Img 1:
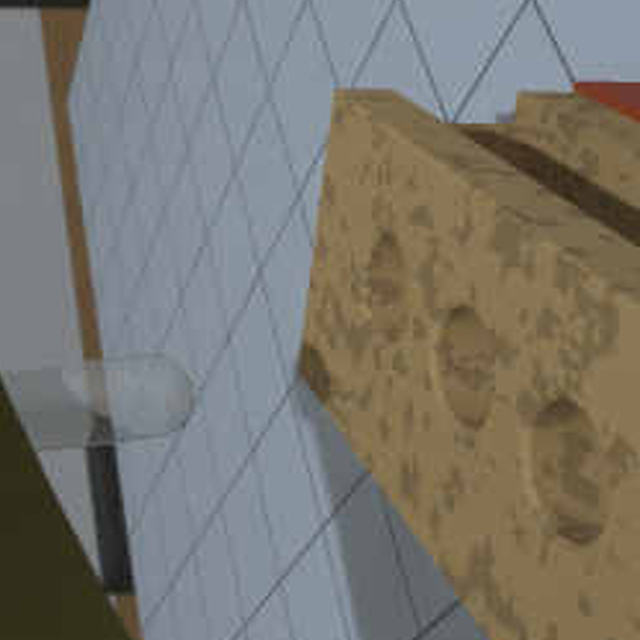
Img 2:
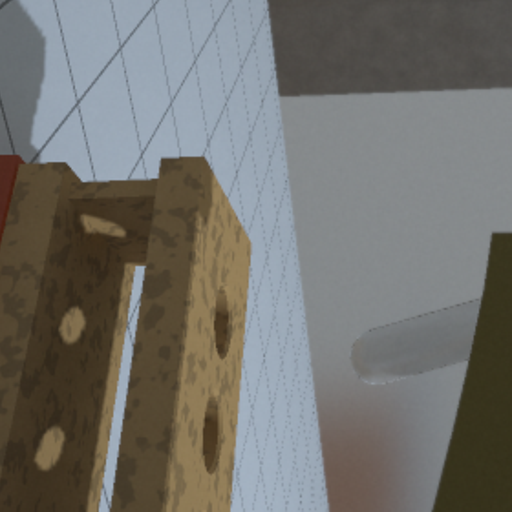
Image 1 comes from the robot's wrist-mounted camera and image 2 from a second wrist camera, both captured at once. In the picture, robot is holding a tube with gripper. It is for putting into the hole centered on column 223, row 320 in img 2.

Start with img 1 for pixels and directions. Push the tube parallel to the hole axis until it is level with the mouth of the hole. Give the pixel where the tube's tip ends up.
(414, 394)
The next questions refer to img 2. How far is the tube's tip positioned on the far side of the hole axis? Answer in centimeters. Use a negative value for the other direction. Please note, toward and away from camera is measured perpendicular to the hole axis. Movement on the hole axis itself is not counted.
-0.98
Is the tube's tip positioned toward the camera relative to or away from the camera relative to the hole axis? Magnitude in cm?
0.98 cm toward
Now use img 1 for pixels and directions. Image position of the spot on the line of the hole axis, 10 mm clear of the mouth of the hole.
(291, 286)
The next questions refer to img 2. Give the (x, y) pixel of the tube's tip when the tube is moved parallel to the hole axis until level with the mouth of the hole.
(207, 370)
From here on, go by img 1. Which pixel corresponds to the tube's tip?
(194, 389)
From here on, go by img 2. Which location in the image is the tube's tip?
(352, 363)
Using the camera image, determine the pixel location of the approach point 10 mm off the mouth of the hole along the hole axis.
(283, 317)
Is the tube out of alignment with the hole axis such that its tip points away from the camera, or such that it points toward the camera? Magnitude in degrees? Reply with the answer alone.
12 deg away
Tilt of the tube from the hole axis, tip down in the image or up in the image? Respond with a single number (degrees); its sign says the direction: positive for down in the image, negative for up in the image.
12
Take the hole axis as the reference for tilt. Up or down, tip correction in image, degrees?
Up 12°
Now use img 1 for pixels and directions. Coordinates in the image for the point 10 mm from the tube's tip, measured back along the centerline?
(97, 402)
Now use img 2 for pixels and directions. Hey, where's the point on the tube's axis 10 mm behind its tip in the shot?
(412, 346)
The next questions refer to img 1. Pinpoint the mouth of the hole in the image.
(383, 288)
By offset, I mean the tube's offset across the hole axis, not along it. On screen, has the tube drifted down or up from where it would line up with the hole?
Down
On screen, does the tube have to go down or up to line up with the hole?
Up
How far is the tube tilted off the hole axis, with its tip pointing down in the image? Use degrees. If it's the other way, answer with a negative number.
-9
